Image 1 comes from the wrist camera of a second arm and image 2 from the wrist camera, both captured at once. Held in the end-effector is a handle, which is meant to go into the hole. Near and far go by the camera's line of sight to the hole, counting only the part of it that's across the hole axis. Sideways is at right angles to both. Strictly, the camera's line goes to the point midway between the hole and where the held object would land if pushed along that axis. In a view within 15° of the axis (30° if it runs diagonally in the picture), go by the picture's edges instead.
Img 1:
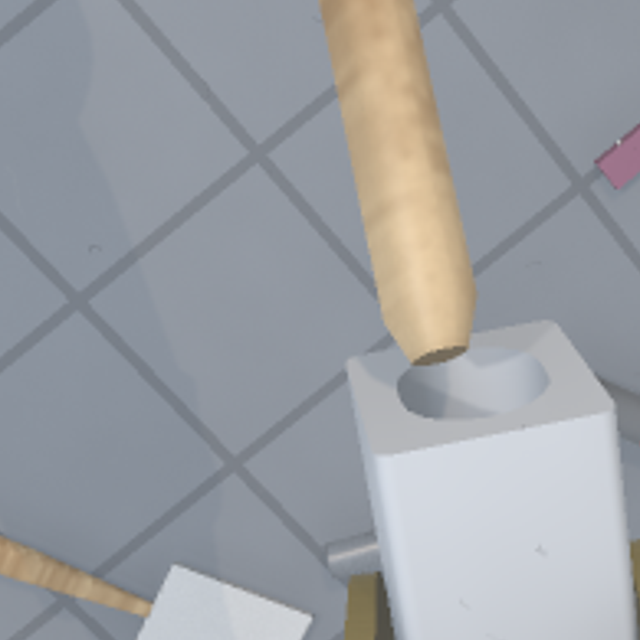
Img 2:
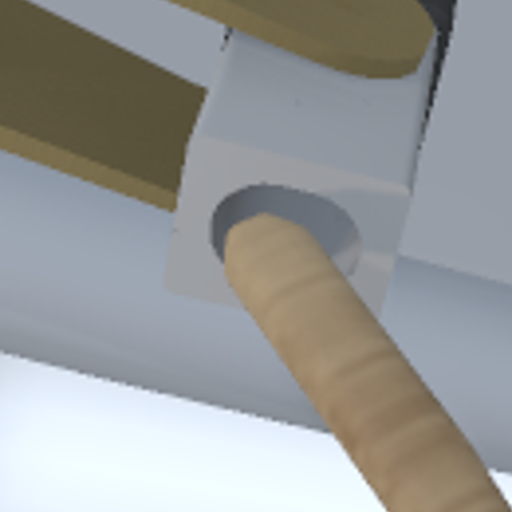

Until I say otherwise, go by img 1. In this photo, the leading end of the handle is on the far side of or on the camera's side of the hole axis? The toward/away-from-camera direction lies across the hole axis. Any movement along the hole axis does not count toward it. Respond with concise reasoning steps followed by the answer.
Img 1: leading end at (439, 356), hole at (471, 382)
Img 2: leading end at (252, 233), hole at (285, 240)
Let g be the gap along the axis, d the offset away from img 1's camera, and s the offset to the right in img 1
s ≈ -2.3 mm
In img 1 it looks 2.4 mm out along the axis: 0.92 g + 0.39 d = 2.4
In img 2 it looks -3.2 mm across the axis (right is positive): 1.0 d - 0.09 s = -3.2
Solving: g = 4.1 mm, d = -3.4 mm
=> Camera's side
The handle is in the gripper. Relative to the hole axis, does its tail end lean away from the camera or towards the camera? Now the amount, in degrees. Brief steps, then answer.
If it were straight, the handle would be seen about 68° from end-on
It's seen about 102° from end-on
Its tail end leans 102 - 68 = 34° away from the camera, so its leading end points towards the camera
=> 34° away
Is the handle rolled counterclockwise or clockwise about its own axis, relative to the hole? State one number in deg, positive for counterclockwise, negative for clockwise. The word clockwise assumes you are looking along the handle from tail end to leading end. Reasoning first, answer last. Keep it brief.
Across its leading end, its midline runs from (418, 358) to (461, 354)
Matched to the hole, that would run from (415, 360) to (464, 351)
So it's rolled about 23° counterclockwise
=> 23
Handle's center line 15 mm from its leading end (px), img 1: (403, 180)
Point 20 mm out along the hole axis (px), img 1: (438, 148)
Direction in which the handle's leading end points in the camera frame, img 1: [0.21, 0.96, -0.18]
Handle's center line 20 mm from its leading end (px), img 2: (346, 363)
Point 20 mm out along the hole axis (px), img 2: (254, 360)
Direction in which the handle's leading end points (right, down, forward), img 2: [-0.56, -0.61, 0.55]
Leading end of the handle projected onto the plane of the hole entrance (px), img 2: (258, 210)
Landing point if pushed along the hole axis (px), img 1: (446, 402)
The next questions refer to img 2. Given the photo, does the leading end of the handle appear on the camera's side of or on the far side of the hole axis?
Camera's side
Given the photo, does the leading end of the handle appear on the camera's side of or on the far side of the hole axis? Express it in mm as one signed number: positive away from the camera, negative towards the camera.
-2.5
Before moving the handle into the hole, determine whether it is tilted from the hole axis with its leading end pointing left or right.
Left
